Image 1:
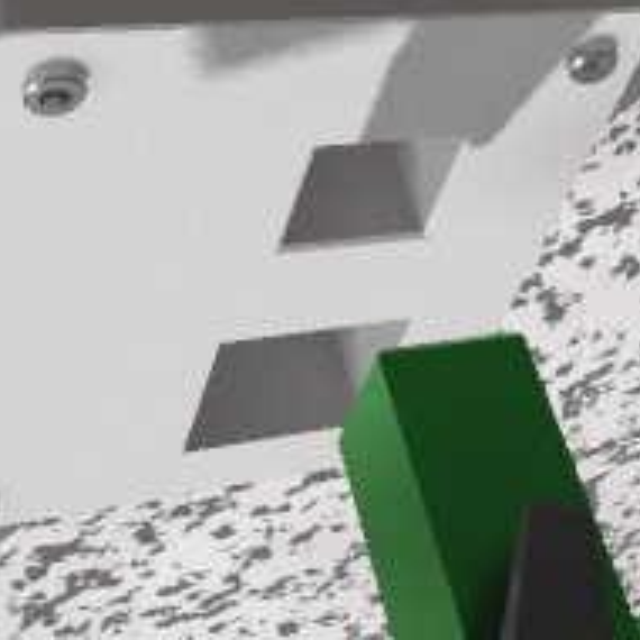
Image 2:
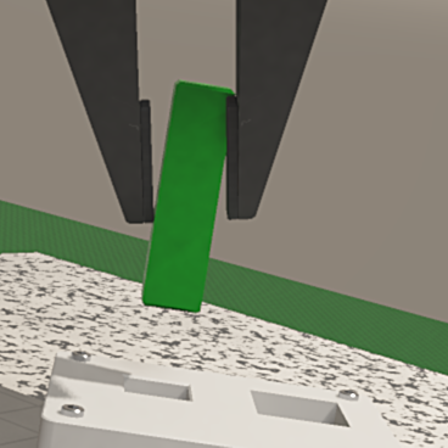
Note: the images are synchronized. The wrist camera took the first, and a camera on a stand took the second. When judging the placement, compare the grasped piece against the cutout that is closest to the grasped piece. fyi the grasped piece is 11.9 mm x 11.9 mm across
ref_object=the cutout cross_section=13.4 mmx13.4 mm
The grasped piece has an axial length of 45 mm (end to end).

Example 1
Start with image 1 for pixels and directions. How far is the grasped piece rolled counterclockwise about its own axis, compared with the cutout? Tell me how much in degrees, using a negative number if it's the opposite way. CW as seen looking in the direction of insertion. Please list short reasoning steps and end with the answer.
Across its tip, its midline runs from (363, 388) to (486, 368)
Matched to the cutout, that would run from (363, 388) to (486, 368)
So it's rolled about 0°
Answer: 0

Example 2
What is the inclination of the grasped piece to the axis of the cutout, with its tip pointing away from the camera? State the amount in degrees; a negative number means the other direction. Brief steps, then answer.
Tip at (426, 378)
10 mm back along its center line: (467, 502)
If it were straight, that would be at (467, 502)
The difference has a component of 0.4 px farther from the camera
At about 5.58 px/mm, that's 0.4 / 5.58 = 0.1 mm
Its rear end leans asin(0.1 / 10) = 1° that way, so its tip points closer to the camera
Answer: -1
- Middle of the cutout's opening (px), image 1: (373, 195)
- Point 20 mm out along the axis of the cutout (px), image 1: (445, 409)
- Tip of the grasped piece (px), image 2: (169, 305)
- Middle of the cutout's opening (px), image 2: (157, 387)
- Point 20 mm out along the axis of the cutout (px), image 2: (171, 291)
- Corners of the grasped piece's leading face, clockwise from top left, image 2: (144, 296), (193, 303), (195, 313), (144, 306)
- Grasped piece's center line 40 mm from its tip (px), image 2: (200, 110)
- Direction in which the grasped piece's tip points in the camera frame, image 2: [-0.16, 0.99, 0.03]
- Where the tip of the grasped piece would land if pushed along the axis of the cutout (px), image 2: (156, 388)
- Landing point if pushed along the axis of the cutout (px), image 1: (366, 195)
